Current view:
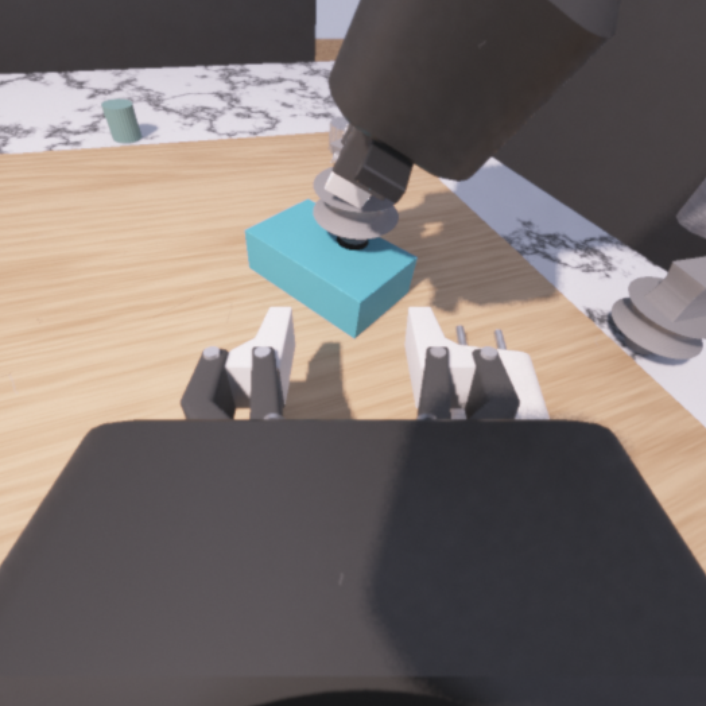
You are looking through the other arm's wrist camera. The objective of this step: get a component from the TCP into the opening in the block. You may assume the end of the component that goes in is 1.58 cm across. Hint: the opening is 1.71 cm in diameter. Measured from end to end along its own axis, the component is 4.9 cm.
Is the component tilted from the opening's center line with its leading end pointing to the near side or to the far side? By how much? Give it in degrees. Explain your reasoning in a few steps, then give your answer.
If it were straight, the component would be seen about 56° from end-on
It's seen about 54° from end-on
Its tail end leans 56 - 54 = 2° to the near side, so its leading end points to the far side
So: Far side, 2°
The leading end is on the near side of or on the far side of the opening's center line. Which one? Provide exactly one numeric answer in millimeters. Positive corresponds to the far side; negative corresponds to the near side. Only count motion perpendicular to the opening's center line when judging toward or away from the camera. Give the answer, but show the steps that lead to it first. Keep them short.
Leading end at (354, 235), opening at (352, 240)
Gap along the axis ≈ 0.4 mm
Pushed straight in, it lands at (354, 236)
Its miss has a component of 4.9 px to the far side
Scale that way ≈ 1.11 px/mm
Offset = 4.9 / 1.11 = 4.4 mm
So: 4.4
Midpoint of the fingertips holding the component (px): (354, 168)
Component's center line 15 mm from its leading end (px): (356, 210)
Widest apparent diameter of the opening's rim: 33 px
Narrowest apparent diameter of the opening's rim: 19 px
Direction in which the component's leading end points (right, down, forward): [-0.07, 0.64, 0.76]
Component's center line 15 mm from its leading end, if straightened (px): (356, 209)
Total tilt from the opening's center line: 3°
